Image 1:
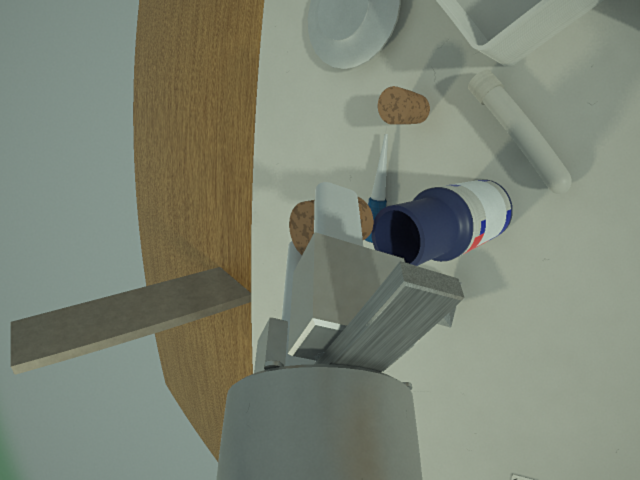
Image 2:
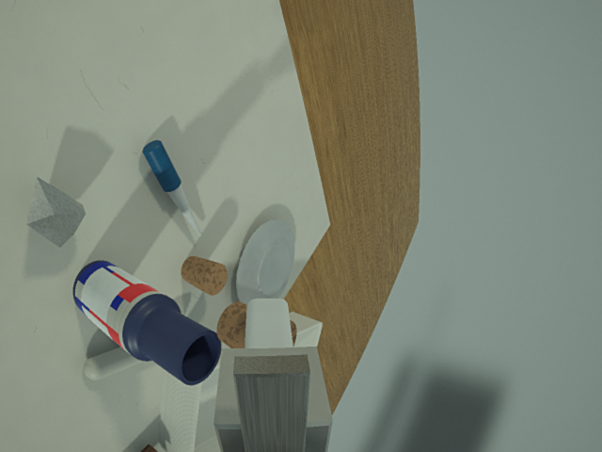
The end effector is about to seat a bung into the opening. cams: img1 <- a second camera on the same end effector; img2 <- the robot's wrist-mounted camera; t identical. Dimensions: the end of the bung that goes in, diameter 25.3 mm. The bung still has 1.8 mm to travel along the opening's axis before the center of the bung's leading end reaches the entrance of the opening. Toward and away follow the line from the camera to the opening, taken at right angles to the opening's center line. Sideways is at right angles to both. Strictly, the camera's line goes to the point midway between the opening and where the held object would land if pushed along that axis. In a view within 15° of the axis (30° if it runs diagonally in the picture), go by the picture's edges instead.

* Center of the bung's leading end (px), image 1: [354, 218]
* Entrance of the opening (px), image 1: [396, 238]
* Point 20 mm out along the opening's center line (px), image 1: [367, 247]
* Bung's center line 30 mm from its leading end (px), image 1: [309, 232]
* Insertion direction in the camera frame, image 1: [0.74, -0.20, 0.64]
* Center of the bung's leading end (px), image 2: [232, 322]
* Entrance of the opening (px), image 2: [201, 358]
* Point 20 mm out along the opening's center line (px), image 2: [232, 376]
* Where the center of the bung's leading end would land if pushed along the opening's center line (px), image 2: [229, 321]
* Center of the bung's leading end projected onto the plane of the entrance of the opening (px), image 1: [357, 217]
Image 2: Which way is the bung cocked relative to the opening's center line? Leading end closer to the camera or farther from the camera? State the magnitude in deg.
Farther, 2.0°
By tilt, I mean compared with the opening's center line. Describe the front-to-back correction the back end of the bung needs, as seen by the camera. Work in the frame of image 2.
Leaning away from the camera
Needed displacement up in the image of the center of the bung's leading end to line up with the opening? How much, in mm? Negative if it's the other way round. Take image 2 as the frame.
-23.8
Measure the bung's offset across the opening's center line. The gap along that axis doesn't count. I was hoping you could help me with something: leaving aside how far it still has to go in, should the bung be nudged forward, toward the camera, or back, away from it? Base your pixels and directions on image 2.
forward
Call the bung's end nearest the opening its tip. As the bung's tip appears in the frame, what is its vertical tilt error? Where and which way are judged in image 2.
Tip tilted up
